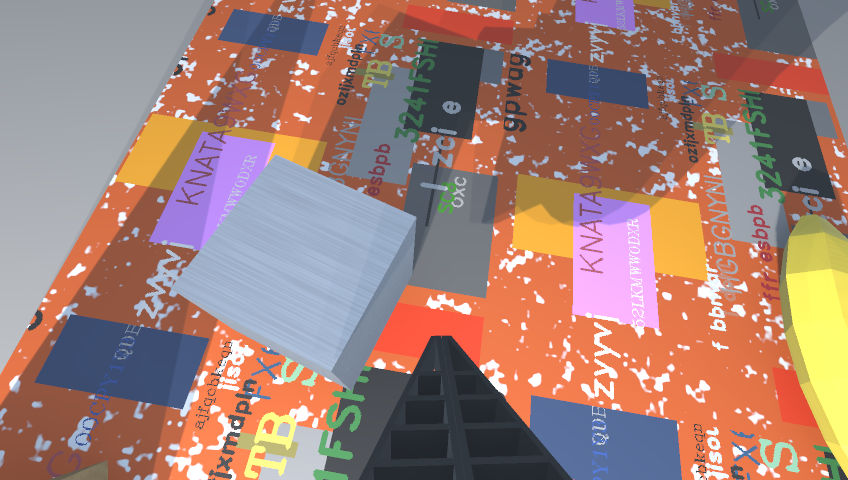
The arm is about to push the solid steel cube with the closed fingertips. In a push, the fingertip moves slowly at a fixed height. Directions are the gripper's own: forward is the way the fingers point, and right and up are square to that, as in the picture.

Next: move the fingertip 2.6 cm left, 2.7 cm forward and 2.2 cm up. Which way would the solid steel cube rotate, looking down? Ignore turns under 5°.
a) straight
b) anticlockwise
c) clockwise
b
